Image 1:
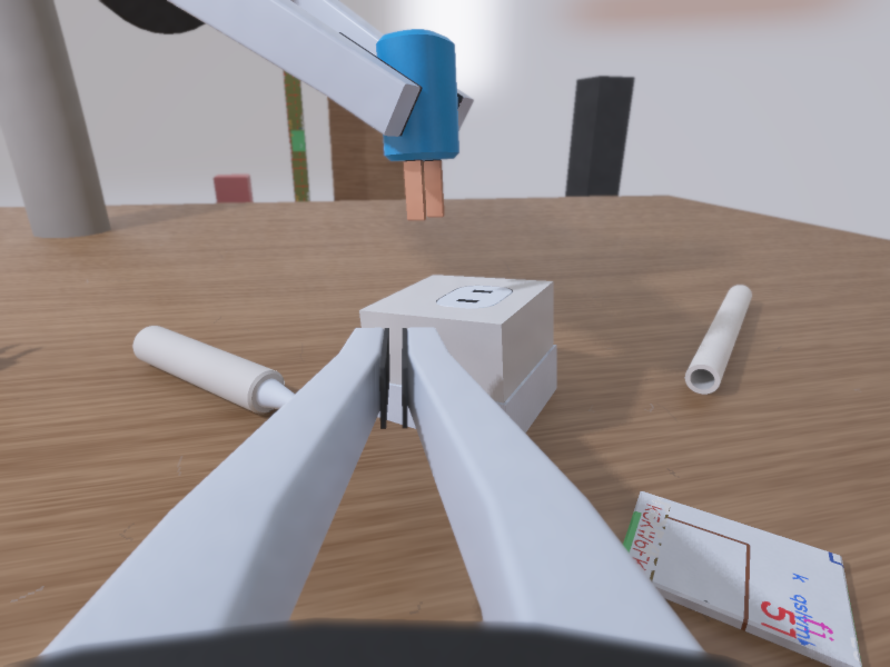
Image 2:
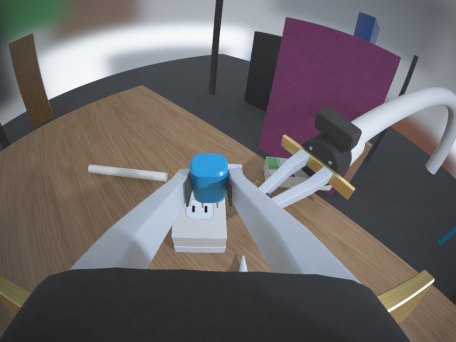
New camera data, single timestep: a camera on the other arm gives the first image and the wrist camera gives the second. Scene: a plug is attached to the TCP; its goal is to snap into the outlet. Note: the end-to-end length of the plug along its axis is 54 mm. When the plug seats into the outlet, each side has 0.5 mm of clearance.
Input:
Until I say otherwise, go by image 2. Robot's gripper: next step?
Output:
Swing the plug's back end 3 deg right, pivoting on its tip. Move the plug 9.8 mm left and 12.0 mm away from the camera. Then push it straight in.
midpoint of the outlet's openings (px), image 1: (475,296)
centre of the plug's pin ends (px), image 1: (426,218)
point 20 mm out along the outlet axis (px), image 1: (472,240)
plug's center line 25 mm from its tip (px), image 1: (422,139)
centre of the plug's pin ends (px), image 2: (210,205)
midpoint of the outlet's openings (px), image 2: (199,209)
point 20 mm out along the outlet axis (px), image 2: (199,198)
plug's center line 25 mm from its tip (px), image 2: (209,188)
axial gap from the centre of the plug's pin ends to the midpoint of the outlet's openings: 28.9 mm
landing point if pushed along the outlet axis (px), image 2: (209,219)
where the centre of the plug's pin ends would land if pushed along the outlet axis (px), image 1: (433,301)

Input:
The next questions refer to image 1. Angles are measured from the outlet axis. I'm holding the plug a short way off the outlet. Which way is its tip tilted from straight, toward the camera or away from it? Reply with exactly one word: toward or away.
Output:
toward

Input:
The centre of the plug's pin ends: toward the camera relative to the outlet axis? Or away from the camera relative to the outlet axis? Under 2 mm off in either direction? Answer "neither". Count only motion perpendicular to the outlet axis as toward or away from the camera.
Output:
toward

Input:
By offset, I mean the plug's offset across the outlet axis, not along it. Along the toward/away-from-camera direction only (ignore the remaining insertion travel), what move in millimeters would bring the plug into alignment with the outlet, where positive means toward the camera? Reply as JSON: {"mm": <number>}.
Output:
{"mm": -3.1}
